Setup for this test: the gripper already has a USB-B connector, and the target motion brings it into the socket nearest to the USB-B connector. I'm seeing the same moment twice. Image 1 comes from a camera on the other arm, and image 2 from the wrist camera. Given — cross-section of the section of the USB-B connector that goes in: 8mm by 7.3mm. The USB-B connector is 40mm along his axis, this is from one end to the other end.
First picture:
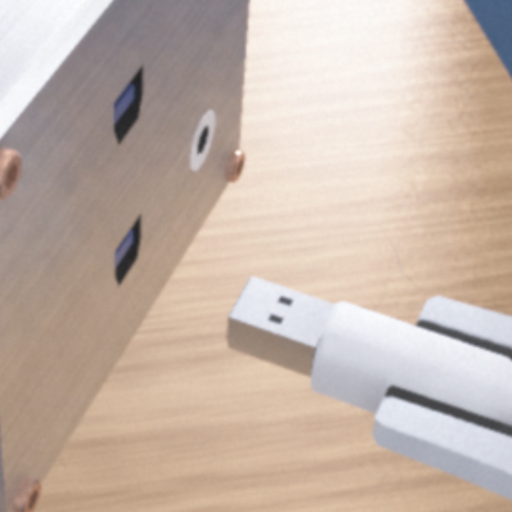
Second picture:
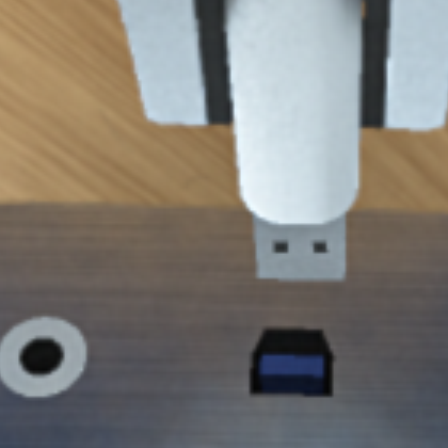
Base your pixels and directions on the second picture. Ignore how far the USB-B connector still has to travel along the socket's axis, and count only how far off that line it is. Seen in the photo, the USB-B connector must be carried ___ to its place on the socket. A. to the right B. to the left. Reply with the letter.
B
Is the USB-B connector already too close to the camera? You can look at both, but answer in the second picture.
No
